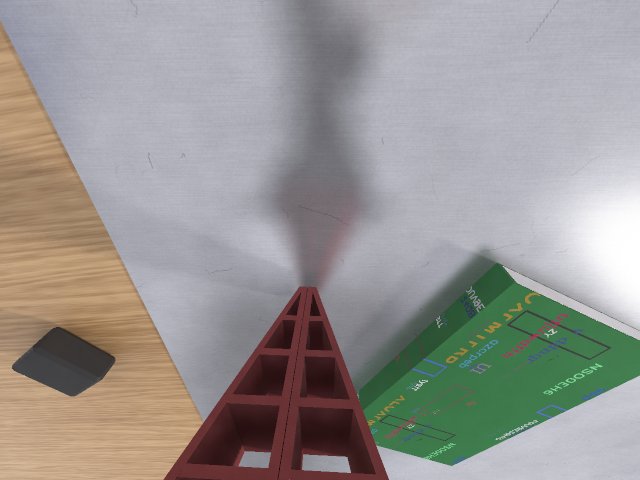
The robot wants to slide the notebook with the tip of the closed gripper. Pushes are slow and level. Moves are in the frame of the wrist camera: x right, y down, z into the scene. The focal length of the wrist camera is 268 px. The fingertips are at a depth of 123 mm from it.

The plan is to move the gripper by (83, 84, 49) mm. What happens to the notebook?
It slides, and turns counterclockwise by about 35° (seen from above).
